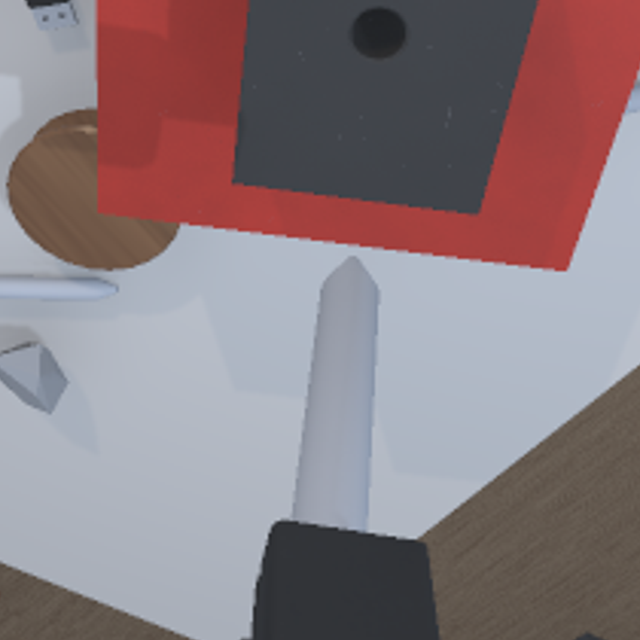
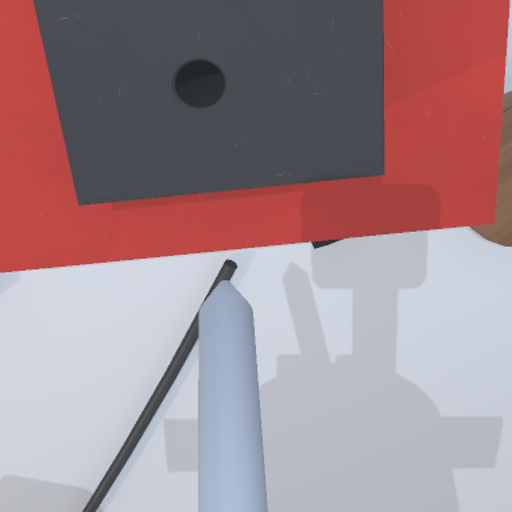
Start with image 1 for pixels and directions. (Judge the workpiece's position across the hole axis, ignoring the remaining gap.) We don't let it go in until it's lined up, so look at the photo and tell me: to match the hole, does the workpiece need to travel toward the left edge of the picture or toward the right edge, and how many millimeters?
Toward the right edge, 6 mm
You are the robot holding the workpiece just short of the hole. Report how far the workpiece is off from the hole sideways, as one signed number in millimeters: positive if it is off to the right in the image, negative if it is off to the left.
-6 mm
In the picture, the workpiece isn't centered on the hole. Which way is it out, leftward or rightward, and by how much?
Leftward, 6 mm
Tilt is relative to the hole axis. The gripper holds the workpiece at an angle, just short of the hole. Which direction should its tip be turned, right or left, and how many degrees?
Left, 3 degrees
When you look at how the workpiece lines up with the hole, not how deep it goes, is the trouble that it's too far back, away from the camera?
Yes
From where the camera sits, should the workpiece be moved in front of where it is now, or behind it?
in front
